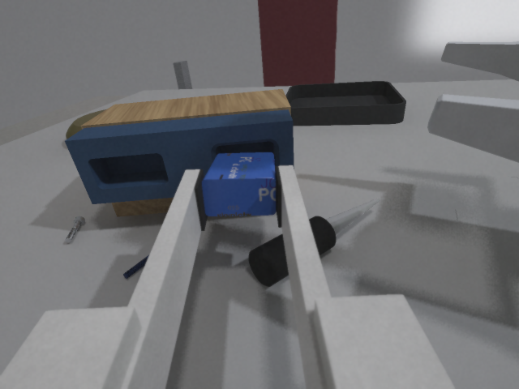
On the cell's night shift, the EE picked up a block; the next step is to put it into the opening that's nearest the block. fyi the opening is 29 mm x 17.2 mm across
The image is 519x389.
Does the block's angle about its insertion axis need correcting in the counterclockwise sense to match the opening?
Yes.
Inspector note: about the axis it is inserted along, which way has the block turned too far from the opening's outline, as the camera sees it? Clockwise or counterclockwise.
clockwise
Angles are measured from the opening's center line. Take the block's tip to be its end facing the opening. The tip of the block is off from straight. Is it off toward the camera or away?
away
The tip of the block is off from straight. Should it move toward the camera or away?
toward
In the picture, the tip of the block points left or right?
right
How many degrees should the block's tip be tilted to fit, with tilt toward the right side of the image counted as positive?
-3°
